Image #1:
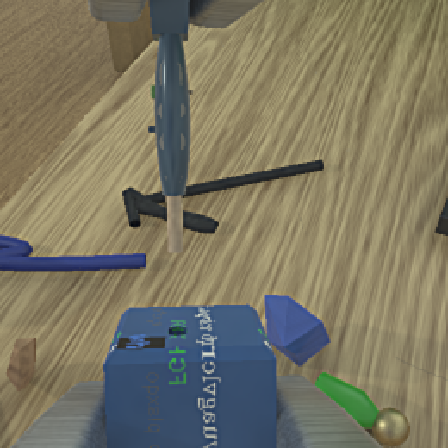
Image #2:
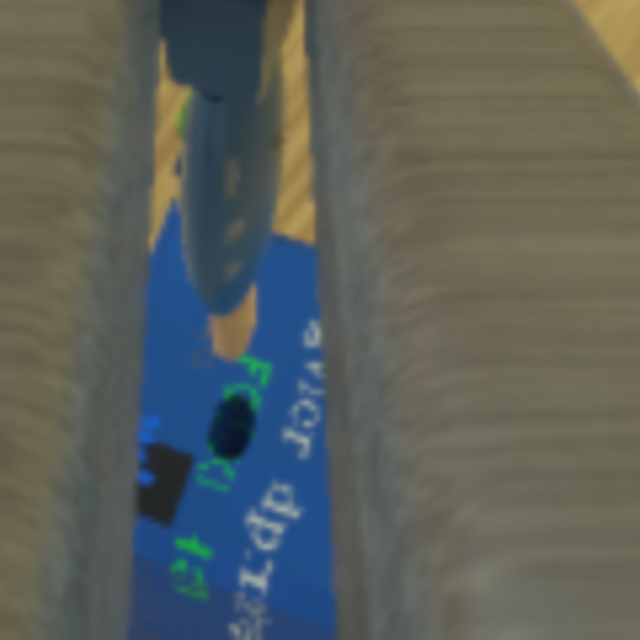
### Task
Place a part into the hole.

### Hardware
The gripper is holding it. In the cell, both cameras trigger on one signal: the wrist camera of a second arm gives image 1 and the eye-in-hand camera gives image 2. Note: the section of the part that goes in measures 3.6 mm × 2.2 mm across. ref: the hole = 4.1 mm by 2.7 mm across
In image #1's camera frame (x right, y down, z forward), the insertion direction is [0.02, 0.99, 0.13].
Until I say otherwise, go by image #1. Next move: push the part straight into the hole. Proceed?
Yes. It's lined up and straight, so push it straight in.
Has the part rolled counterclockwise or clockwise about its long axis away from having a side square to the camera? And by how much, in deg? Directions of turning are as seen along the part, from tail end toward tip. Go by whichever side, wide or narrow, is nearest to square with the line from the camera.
Unclear from this view: probably between 11° clockwise and 22° counterclockwise. A closer look or another angle would help.
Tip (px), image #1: (175, 250)
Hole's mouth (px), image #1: (177, 330)
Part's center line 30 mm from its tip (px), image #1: (170, 34)
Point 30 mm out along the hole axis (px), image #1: (172, 122)
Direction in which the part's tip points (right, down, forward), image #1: [0.02, 0.99, 0.13]
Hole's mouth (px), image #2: (232, 426)
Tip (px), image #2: (233, 332)
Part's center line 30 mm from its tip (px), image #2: (233, 41)
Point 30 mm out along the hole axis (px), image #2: (232, 172)
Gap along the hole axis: 12 mm
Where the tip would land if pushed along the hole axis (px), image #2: (233, 423)
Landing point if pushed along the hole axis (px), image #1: (177, 330)
